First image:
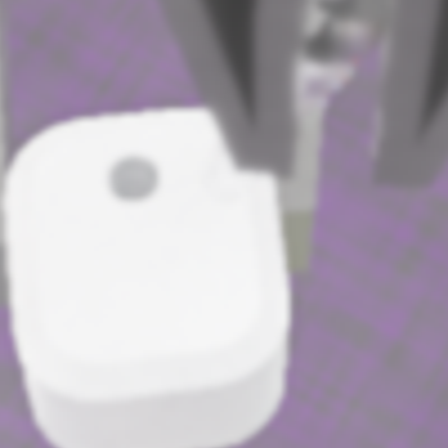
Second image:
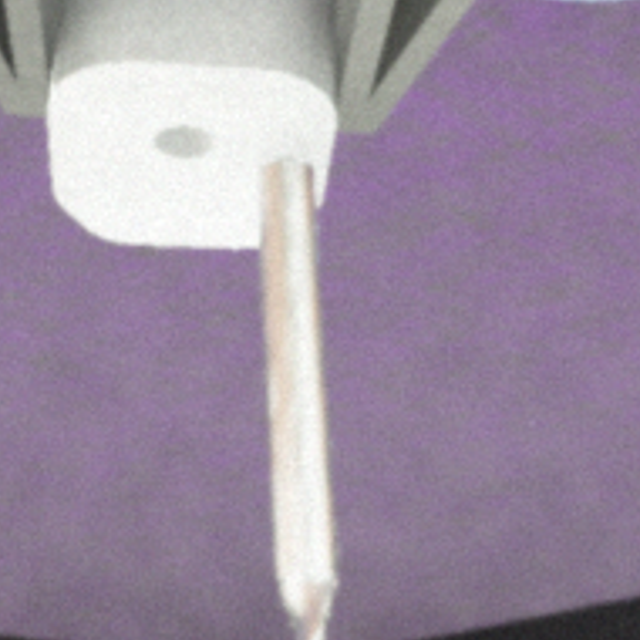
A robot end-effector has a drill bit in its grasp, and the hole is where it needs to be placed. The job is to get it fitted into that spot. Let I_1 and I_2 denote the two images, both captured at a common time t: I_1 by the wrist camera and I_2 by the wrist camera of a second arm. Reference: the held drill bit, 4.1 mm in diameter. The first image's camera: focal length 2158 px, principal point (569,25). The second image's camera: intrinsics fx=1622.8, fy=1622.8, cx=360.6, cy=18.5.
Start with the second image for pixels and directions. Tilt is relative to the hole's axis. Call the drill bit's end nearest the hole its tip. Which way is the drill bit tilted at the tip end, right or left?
Left

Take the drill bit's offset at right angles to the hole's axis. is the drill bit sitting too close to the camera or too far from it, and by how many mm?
too far from the camera, 1.2 mm

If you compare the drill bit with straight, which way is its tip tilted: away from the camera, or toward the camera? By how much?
Toward the camera, 17 degrees

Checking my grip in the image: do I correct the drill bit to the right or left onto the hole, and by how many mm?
Left, 6.8 mm
